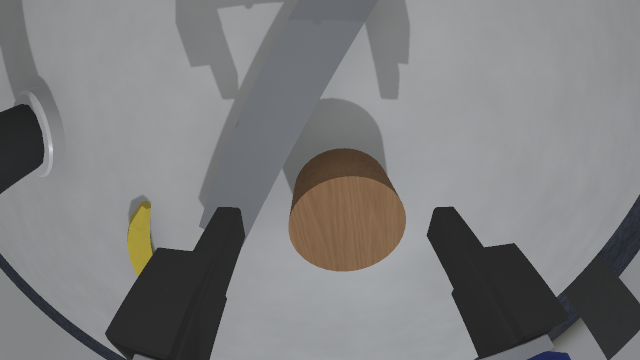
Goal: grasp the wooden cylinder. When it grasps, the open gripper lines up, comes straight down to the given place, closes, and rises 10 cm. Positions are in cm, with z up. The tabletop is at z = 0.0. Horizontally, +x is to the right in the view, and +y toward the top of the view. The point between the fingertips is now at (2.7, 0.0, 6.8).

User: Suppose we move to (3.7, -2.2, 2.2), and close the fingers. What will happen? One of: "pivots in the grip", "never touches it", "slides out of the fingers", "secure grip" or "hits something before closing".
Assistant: secure grip
